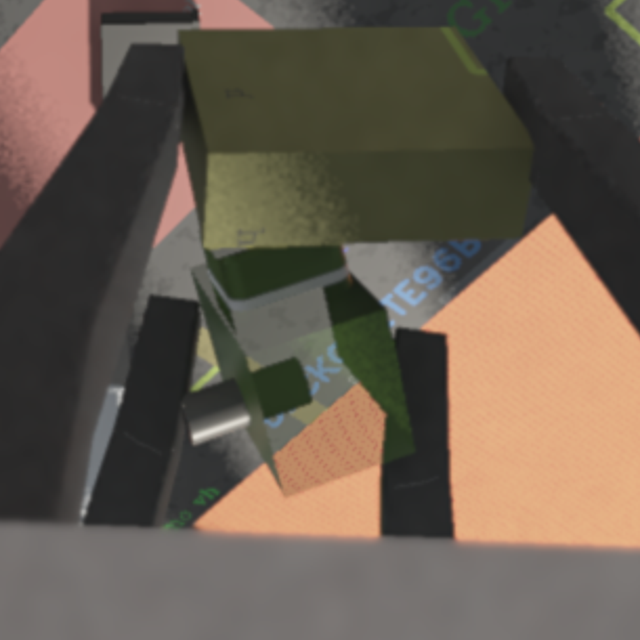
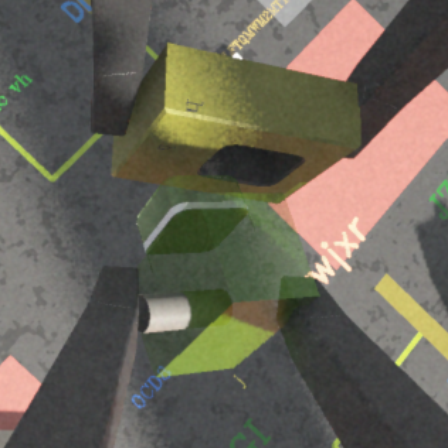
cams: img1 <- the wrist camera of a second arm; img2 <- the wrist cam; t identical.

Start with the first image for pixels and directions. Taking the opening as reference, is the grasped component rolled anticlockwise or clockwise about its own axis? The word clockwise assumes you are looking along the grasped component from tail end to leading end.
clockwise
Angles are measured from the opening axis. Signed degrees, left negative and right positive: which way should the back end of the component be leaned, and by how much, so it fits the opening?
-18°
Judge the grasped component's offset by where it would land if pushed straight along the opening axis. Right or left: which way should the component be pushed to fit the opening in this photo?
It should be pushed to the right.
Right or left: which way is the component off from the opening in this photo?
It's off to the left.
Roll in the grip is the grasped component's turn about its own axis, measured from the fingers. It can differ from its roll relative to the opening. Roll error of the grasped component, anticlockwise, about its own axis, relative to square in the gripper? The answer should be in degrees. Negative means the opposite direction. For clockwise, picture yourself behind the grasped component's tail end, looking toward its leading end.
-22
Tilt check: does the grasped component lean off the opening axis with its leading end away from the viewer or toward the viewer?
away
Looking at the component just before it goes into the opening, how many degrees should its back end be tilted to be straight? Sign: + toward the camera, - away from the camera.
-10°
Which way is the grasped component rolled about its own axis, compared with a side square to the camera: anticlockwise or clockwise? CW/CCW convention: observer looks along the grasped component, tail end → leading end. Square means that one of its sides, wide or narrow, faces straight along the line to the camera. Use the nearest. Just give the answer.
clockwise
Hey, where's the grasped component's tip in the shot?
(265, 222)
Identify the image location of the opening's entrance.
(368, 174)
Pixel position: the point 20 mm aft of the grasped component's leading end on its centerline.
(291, 332)
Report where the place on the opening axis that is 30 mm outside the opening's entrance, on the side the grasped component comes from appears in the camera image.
(349, 326)
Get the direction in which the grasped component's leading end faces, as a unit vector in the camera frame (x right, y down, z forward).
[-0.23, -0.94, -0.25]
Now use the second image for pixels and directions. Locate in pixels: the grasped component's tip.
(185, 198)
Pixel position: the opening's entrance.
(249, 166)
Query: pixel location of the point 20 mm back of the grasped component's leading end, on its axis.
(210, 272)
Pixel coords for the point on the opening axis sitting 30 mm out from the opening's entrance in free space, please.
(247, 286)
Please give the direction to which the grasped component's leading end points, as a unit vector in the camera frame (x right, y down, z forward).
[-0.27, -0.89, 0.36]
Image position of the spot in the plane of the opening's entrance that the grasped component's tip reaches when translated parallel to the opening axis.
(186, 159)
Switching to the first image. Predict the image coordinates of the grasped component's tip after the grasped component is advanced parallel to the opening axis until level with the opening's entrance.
(269, 169)
